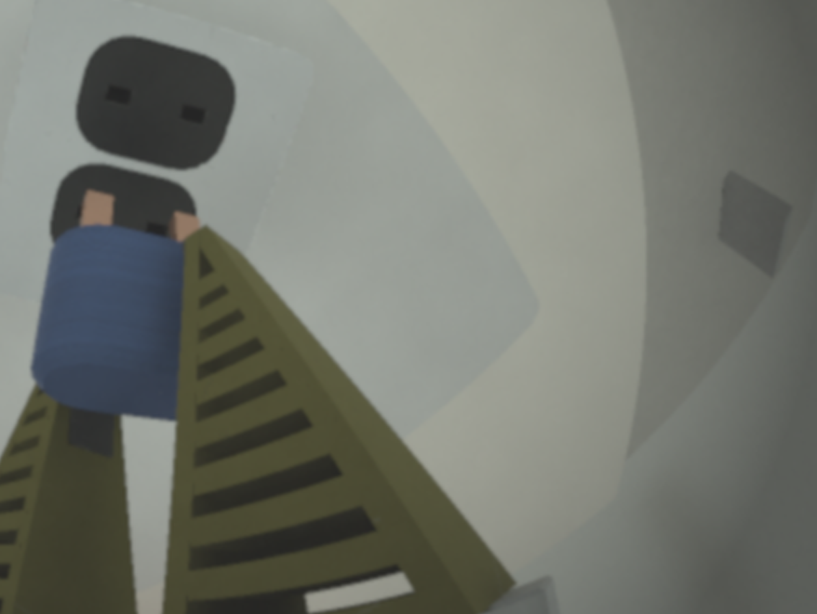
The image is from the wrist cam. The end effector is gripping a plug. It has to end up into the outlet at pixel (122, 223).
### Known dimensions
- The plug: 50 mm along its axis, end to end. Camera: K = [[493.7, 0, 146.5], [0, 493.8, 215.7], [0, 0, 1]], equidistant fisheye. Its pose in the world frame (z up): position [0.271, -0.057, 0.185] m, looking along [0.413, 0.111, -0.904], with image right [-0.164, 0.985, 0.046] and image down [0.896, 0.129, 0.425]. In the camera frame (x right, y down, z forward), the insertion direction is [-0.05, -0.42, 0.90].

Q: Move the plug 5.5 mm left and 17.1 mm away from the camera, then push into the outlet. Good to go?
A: No. Tilt the plug's back end 3 degrees right and 18 degrees toward the camera, pivoting on its tip. Twist it 3 degrees counterclockwise, as seen from its back end. Then make that move, and slide it straight in.

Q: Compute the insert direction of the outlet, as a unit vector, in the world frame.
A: [0.00, 0.00, -1.00]

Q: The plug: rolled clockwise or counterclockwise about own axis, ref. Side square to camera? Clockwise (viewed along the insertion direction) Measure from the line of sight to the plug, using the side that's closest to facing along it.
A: Clockwise

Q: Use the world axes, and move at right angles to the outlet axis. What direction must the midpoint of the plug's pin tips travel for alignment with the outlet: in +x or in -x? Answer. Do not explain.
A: +x

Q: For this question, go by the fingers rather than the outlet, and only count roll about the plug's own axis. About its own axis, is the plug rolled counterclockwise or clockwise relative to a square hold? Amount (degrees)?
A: 26 degrees counterclockwise

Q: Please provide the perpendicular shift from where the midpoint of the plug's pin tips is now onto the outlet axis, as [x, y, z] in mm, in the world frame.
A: [17.9, -2.2, 0.0]

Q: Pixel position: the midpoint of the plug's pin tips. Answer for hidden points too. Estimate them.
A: (142, 208)

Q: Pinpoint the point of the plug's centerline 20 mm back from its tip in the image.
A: (141, 271)

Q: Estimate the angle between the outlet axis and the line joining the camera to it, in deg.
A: 26

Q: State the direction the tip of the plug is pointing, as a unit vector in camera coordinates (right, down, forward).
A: [0.00, -0.68, 0.73]

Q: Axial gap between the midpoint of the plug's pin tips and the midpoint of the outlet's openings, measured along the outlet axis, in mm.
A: 27.4 mm

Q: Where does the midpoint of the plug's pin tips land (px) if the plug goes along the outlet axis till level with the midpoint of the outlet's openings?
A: (138, 170)
